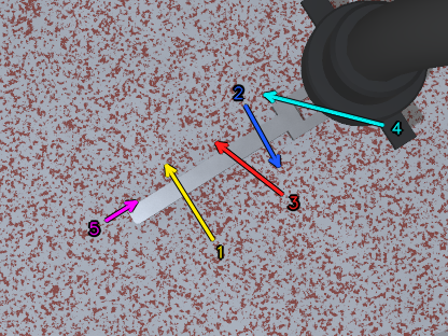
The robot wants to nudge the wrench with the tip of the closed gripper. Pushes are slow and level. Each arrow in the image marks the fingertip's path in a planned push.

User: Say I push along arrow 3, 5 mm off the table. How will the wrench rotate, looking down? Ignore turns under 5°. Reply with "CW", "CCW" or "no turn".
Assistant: no turn
